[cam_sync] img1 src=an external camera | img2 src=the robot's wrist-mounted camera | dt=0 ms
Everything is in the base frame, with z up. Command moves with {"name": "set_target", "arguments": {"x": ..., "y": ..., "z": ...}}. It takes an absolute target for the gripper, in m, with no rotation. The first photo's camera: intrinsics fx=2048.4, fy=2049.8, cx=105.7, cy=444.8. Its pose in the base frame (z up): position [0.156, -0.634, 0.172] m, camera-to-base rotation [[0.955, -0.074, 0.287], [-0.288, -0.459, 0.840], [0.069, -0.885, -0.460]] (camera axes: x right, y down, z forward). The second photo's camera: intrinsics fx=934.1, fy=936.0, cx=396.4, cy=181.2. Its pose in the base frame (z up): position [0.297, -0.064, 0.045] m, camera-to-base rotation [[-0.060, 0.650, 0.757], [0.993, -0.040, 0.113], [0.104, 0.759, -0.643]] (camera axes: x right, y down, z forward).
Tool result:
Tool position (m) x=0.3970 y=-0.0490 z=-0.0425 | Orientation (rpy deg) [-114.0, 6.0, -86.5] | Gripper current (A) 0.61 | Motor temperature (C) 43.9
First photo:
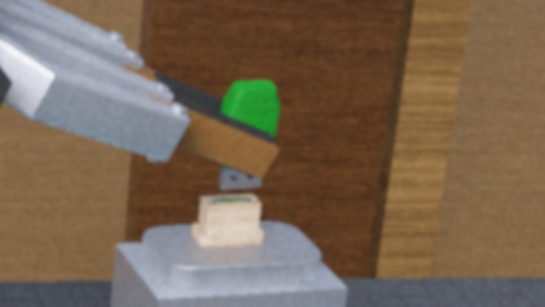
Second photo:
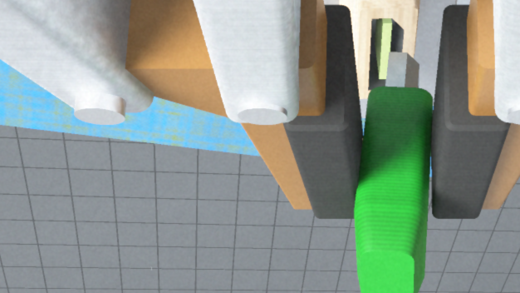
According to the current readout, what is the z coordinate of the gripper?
-0.0425
